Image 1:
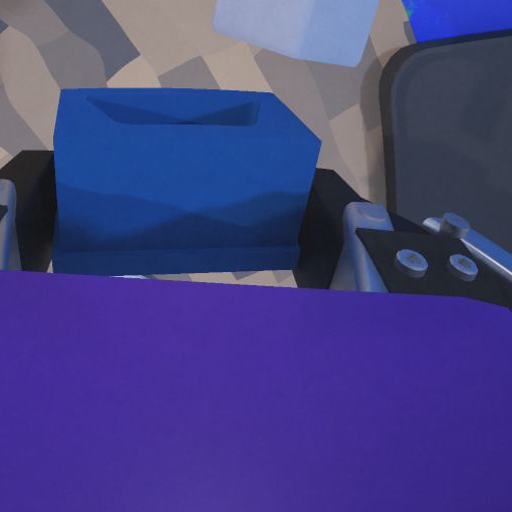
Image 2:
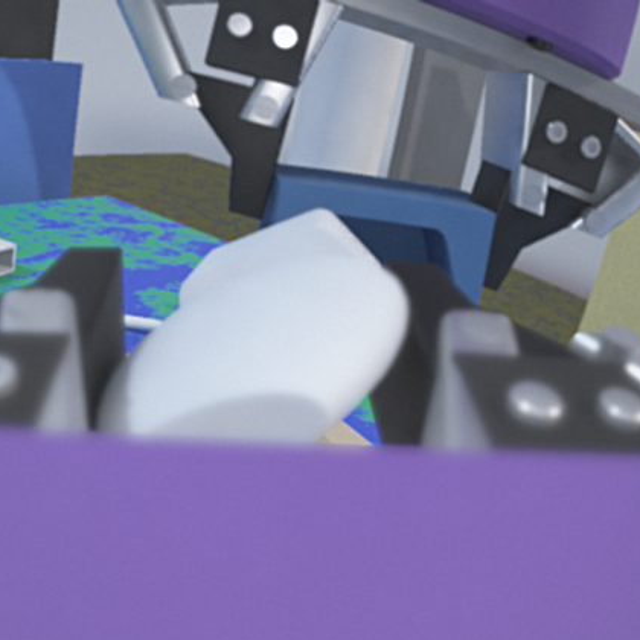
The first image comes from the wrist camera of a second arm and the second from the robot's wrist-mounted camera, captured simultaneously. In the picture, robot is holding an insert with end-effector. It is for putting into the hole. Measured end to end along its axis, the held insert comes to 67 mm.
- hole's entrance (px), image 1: (181, 108)
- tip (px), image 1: (298, 49)
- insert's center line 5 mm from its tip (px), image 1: (306, 22)
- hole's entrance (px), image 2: (382, 258)
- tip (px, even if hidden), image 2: (280, 266)
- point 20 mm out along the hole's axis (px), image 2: (409, 286)
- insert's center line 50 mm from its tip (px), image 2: (245, 370)
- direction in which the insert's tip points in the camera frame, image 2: [0.22, -0.39, 0.89]
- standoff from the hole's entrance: 11 mm
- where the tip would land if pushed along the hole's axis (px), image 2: (276, 252)
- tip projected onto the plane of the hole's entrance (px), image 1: (288, 111)
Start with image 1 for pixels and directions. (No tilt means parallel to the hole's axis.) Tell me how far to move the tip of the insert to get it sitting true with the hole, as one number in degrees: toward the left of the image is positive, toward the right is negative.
-8°
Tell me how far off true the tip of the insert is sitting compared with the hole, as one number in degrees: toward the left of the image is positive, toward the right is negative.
8°
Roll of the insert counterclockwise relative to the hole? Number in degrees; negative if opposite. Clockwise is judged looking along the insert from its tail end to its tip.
29
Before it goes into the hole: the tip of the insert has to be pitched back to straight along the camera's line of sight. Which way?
Away from the lens
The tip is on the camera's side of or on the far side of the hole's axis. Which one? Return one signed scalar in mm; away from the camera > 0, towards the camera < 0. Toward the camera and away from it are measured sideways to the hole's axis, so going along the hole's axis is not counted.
7
